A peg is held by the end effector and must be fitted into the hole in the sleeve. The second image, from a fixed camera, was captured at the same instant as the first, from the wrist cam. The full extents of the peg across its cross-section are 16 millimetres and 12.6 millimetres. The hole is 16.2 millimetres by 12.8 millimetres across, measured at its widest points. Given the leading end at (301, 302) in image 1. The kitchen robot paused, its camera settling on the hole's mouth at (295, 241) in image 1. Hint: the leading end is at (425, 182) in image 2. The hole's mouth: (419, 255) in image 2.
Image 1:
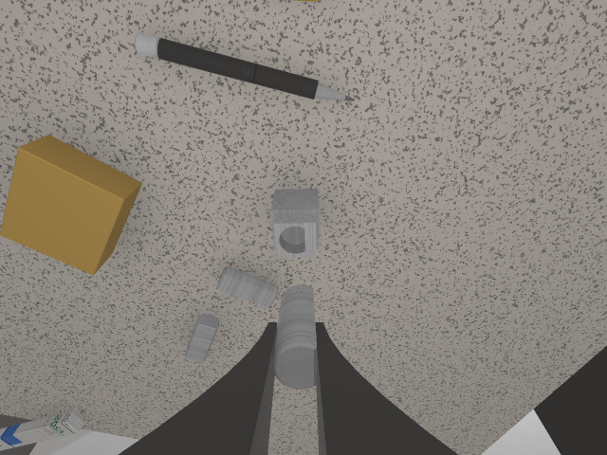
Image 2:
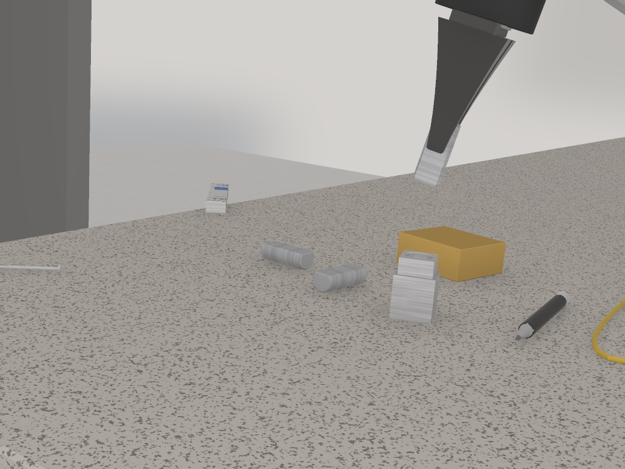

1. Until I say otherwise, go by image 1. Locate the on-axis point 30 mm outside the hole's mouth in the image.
(293, 278)
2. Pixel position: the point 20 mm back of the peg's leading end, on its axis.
(301, 332)
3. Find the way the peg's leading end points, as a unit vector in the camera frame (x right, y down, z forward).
[0.00, -0.28, 0.96]
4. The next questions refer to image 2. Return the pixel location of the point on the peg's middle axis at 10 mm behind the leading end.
(431, 166)
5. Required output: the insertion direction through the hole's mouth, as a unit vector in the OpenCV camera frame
[-0.07, 0.97, 0.22]
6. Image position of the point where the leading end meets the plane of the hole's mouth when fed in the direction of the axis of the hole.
(417, 257)
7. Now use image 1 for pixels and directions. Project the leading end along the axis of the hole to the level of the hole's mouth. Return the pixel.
(302, 241)
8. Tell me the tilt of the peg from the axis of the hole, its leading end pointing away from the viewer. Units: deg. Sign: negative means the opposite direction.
14
